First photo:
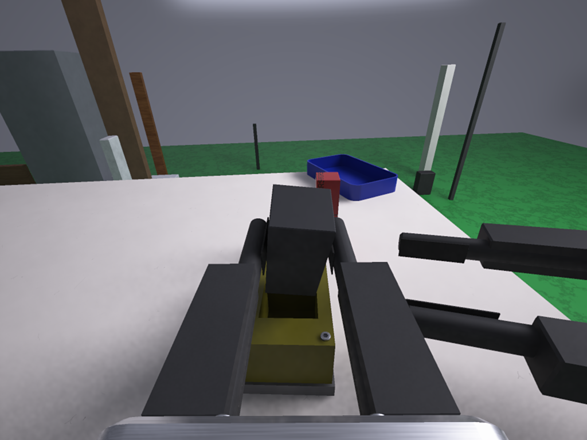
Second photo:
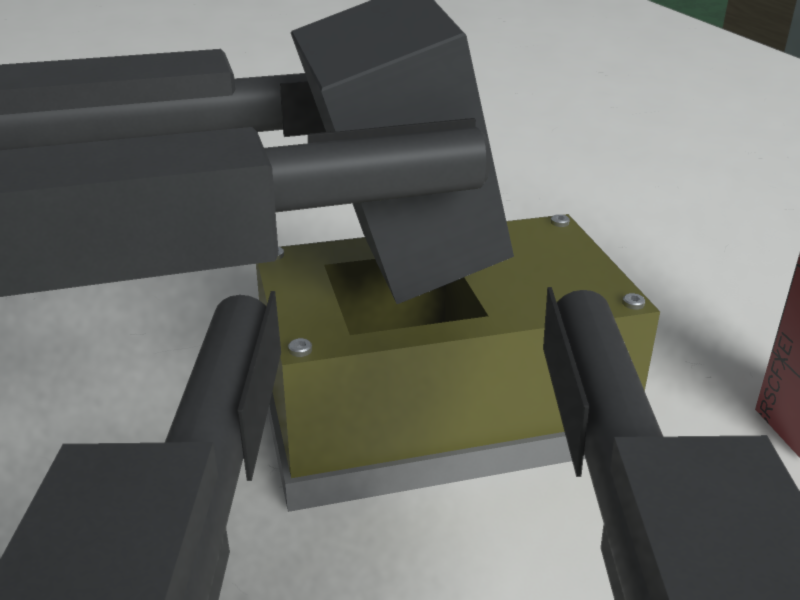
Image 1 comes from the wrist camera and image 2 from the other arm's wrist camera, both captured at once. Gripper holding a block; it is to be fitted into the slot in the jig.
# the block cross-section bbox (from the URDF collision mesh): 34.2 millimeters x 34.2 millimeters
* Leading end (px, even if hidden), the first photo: (290, 273)
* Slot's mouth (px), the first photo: (289, 296)
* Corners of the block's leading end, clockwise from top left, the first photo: (269, 252), (312, 256), (314, 295), (265, 292)
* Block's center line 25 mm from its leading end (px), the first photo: (294, 252)
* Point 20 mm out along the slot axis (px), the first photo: (288, 274)
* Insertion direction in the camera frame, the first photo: [0.02, 0.87, 0.49]
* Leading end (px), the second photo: (435, 246)
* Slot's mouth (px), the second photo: (402, 289)
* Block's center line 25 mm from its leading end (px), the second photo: (414, 176)
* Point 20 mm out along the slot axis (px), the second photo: (403, 227)
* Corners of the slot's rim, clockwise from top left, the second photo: (323, 264), (447, 250), (488, 316), (349, 335)
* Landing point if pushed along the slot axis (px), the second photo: (434, 286)
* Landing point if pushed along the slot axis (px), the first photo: (291, 287)

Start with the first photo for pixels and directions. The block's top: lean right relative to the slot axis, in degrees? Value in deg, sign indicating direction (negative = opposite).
6

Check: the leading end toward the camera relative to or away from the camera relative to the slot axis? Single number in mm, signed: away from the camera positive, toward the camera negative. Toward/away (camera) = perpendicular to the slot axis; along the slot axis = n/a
9

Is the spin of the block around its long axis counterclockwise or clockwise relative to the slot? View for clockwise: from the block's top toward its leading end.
Counterclockwise

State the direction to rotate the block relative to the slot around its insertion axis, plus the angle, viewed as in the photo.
clockwise, 2°

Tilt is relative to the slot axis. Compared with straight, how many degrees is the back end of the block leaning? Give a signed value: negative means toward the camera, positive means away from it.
-18°

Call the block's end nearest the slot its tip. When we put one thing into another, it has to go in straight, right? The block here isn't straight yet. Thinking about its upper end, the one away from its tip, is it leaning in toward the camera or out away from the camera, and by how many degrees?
In toward the camera, 18 degrees.
